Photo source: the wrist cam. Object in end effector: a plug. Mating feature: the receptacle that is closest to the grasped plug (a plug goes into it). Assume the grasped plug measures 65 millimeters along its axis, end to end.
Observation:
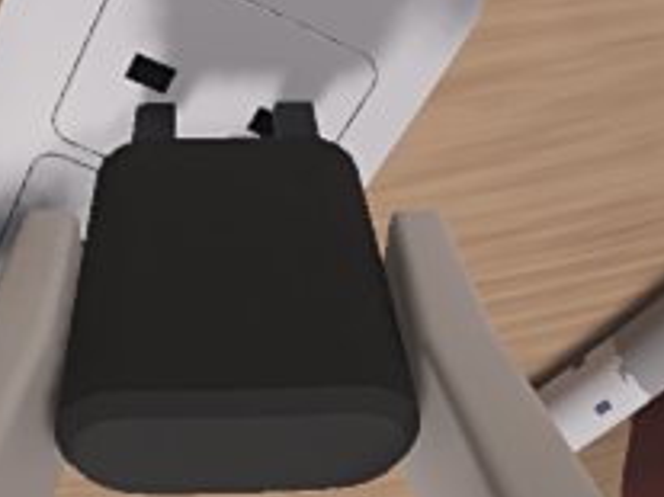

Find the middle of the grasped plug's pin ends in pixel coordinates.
(224, 111)
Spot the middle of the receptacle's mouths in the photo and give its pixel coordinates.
(212, 100)
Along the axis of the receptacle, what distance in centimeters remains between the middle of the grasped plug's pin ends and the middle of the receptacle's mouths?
0.1 cm
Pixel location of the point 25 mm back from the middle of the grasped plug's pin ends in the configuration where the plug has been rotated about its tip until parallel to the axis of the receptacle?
(227, 201)
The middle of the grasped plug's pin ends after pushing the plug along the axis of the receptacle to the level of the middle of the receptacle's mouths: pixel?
(224, 107)
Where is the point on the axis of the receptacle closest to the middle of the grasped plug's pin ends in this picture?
(212, 104)
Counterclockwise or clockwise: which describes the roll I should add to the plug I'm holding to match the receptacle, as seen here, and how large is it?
Clockwise, 26.9°.
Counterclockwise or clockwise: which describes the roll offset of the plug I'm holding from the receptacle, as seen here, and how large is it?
Counterclockwise, 26.9°.
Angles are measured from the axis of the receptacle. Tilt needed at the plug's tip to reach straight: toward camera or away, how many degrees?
Away, 2.6°
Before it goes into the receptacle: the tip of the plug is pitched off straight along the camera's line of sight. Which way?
Toward the lens
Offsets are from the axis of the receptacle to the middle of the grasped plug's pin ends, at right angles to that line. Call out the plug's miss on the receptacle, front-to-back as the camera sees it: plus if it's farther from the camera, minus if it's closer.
+1 mm
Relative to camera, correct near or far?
Near
